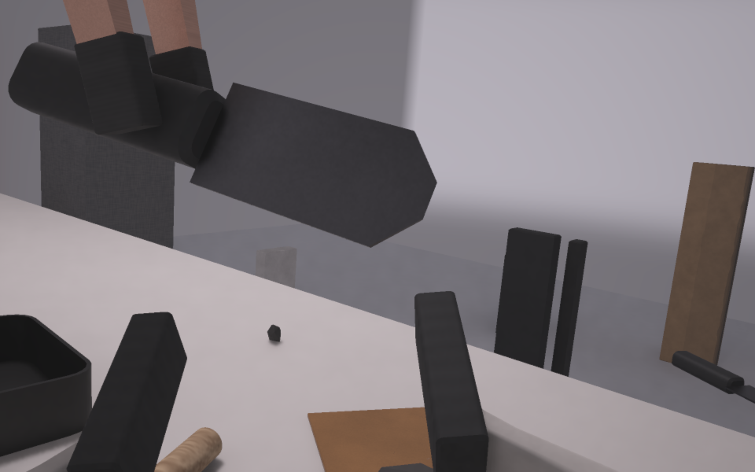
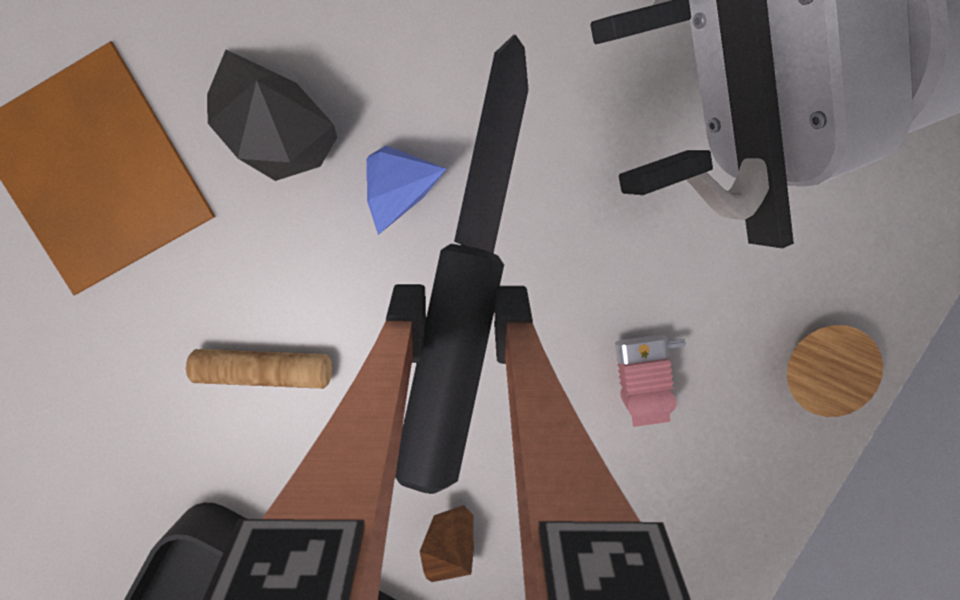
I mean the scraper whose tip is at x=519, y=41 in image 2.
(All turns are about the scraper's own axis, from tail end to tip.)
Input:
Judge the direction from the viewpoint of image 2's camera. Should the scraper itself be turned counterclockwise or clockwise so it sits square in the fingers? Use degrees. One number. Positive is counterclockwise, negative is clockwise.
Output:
-22
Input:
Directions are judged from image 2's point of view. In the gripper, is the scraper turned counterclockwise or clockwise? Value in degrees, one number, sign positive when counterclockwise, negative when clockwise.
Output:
+22
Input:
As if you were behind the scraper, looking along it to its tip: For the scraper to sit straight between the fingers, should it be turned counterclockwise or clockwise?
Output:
Clockwise
